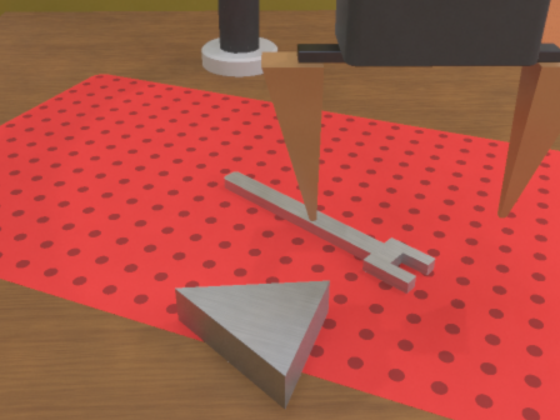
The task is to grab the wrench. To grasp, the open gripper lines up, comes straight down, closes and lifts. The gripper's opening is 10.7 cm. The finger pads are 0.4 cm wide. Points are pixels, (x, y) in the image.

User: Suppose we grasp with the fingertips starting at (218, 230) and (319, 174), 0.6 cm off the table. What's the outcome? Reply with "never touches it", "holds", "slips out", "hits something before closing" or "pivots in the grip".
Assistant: holds
